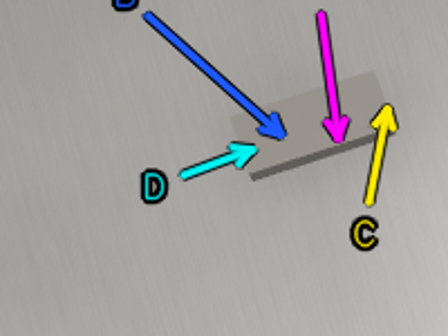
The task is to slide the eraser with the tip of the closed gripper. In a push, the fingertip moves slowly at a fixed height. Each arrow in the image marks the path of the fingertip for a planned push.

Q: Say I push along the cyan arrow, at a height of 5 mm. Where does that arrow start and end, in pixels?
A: From (183, 175) to (252, 149)

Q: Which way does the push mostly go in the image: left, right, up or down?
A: right

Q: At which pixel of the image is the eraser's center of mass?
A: (313, 126)

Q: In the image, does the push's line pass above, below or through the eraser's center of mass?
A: Through it

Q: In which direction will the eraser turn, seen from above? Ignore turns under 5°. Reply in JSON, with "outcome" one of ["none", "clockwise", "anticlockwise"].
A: {"outcome": "none"}
